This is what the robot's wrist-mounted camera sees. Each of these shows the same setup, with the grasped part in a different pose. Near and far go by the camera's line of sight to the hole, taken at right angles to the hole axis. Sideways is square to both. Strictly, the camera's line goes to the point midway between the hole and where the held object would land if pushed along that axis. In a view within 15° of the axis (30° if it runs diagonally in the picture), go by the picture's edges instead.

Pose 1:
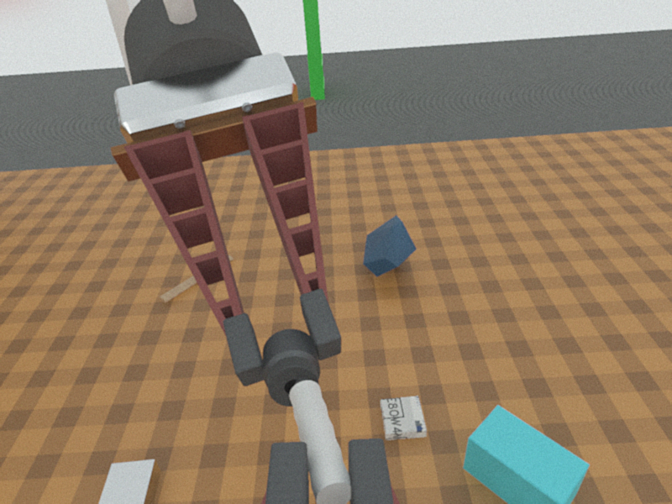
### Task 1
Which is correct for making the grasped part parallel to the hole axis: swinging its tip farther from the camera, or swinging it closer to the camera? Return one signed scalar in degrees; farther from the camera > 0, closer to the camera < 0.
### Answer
1.3

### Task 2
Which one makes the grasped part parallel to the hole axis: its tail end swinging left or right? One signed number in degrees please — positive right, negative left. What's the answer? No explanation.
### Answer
-5.0

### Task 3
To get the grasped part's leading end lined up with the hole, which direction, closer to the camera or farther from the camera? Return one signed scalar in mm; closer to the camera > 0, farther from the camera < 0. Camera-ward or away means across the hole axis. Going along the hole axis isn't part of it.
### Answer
-2.2

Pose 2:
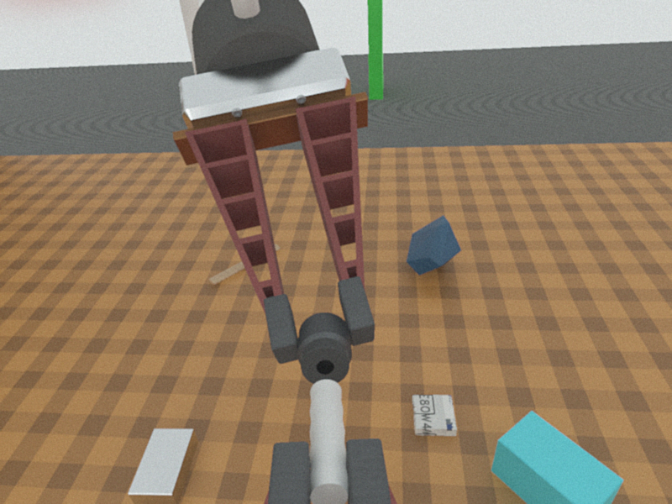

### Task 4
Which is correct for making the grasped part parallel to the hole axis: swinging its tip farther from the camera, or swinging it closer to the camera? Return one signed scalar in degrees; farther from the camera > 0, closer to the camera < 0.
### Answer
0.0

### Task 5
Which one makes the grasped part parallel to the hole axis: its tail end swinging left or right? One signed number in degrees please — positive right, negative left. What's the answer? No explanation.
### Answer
0.0

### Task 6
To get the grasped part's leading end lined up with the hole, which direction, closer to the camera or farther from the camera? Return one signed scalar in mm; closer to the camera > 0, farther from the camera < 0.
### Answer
0.0

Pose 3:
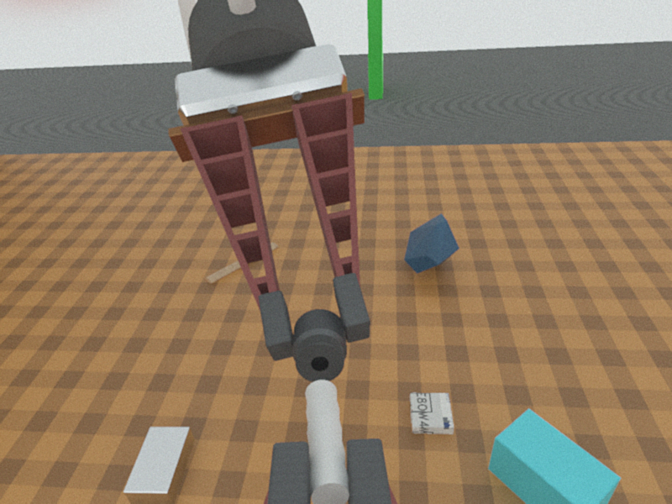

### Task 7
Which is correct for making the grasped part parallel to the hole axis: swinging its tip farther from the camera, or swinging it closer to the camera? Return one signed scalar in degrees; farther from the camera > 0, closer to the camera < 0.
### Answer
-0.3

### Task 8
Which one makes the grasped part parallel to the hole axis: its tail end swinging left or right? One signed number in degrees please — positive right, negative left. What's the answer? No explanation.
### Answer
-2.7

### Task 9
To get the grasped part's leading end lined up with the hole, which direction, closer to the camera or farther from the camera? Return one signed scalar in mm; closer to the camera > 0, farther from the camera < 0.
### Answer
2.0

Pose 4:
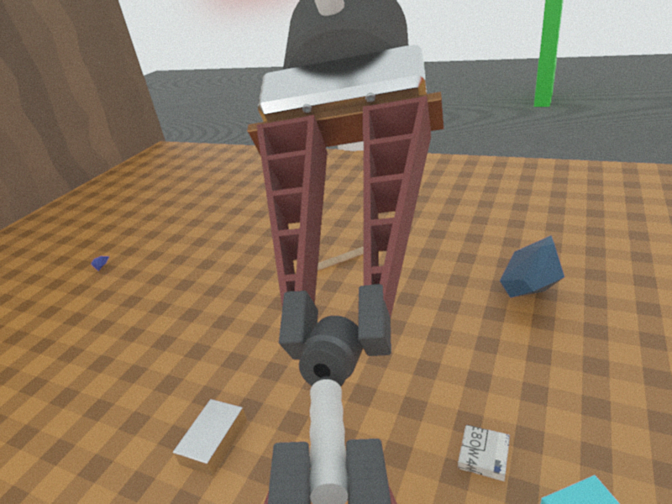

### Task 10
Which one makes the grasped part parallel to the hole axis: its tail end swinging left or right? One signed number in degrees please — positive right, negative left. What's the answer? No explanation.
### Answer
-17.4

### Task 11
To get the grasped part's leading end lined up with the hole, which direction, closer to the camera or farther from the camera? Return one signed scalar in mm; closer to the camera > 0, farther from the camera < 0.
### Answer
1.2

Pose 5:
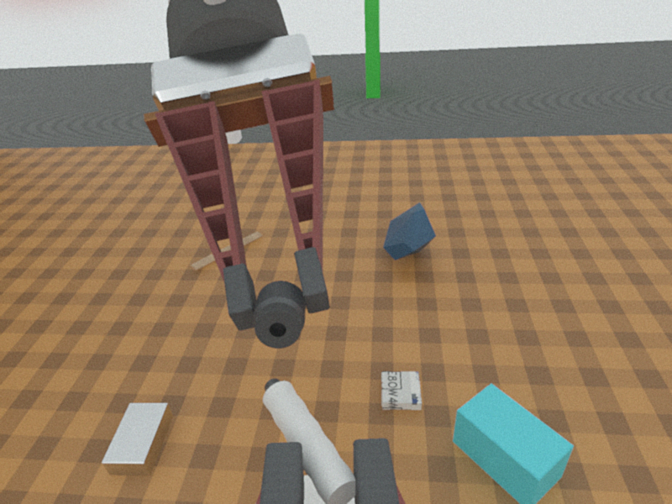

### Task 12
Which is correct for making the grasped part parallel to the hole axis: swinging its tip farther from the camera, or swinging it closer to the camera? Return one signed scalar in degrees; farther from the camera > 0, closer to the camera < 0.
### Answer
1.8

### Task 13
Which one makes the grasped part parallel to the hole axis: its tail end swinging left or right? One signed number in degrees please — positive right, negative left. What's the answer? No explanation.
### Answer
-29.3

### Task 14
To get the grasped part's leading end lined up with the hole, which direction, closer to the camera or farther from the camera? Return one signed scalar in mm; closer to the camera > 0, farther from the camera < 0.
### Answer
3.7

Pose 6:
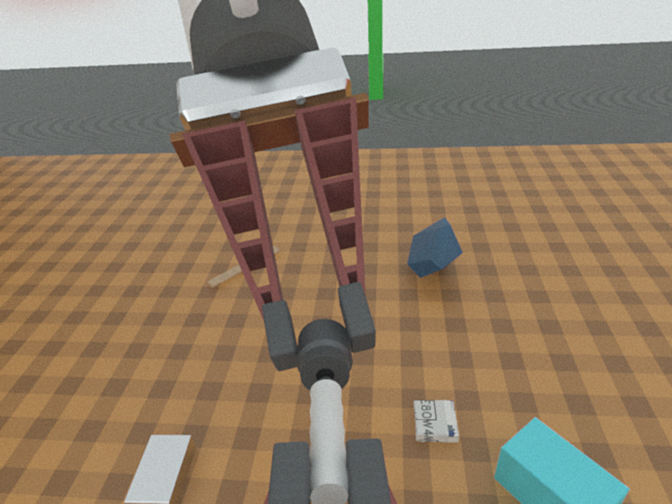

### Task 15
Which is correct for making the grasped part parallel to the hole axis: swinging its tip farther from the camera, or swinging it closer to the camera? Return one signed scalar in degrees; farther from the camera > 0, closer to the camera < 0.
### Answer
0.0

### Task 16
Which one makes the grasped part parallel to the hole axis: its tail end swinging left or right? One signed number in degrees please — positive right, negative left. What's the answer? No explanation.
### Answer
0.0

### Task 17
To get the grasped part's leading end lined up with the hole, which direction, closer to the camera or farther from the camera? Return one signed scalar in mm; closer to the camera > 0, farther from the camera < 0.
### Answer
0.0
